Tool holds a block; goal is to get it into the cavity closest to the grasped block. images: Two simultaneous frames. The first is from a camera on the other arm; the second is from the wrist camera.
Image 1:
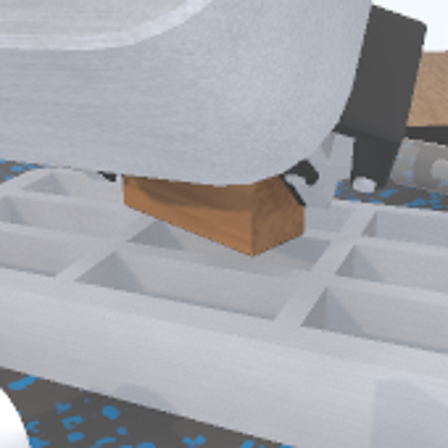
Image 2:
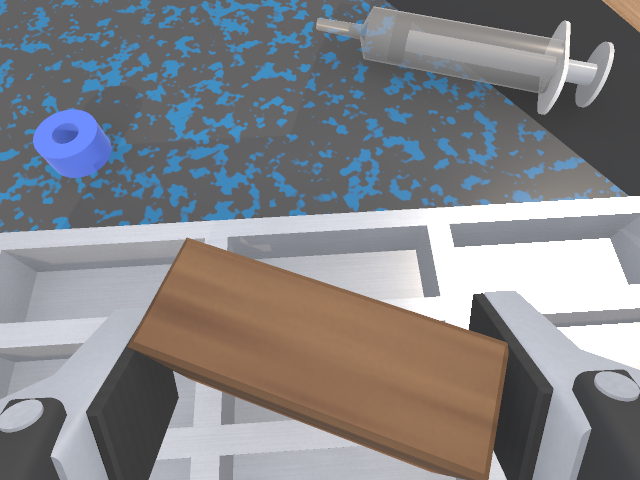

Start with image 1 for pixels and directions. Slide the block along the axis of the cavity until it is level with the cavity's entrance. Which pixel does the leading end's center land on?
(209, 242)

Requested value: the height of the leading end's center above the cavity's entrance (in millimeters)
6.9 mm

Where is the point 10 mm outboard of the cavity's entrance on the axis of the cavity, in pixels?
(226, 209)

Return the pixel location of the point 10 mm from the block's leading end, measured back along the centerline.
(206, 187)

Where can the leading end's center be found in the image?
(208, 220)

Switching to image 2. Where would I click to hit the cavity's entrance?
(338, 369)

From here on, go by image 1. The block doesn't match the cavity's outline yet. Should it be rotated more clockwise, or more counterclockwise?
It should be rotated more counterclockwise.

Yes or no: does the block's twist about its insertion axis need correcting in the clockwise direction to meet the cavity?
No

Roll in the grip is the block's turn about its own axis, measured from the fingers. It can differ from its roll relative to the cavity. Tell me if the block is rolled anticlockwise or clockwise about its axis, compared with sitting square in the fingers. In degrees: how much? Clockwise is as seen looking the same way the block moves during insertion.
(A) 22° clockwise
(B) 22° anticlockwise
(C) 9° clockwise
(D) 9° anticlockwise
A

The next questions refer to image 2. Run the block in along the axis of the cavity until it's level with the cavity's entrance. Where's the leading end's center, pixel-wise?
(320, 383)

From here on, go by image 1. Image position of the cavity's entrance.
(227, 241)

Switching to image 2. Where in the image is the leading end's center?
(320, 378)

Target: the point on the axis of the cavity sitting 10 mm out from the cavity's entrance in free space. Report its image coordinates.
(340, 362)

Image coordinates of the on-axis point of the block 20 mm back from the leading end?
(319, 362)

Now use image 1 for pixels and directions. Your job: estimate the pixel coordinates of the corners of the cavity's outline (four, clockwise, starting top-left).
(126, 241), (160, 216), (332, 240), (309, 271)

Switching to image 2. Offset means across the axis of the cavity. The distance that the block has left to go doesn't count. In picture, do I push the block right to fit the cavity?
Yes

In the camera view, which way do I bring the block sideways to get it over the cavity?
To the right
